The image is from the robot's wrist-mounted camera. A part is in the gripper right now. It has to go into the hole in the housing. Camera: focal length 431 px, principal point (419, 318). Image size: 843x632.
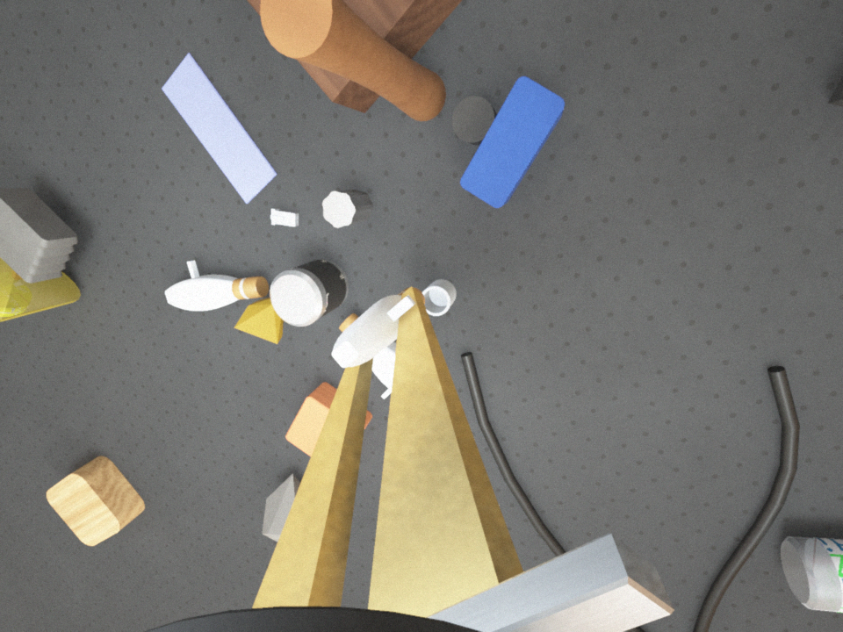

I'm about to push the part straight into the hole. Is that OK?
Not yet. Tilt the part's rear end 2.4° right, pivoting on its tip. Move the part 7.0 mm right and 4.5 mm down in the image. Then guide it straight in.
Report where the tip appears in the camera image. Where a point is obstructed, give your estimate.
(413, 299)
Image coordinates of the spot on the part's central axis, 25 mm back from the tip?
(393, 315)
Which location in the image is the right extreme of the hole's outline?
(447, 302)
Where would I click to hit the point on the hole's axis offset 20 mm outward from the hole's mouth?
(424, 312)
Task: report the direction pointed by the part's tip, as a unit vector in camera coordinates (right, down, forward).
[0.31, -0.30, 0.90]
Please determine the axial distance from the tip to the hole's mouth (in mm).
15.4
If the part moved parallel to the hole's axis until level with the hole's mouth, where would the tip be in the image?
(421, 291)
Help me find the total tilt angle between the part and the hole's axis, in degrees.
2.4
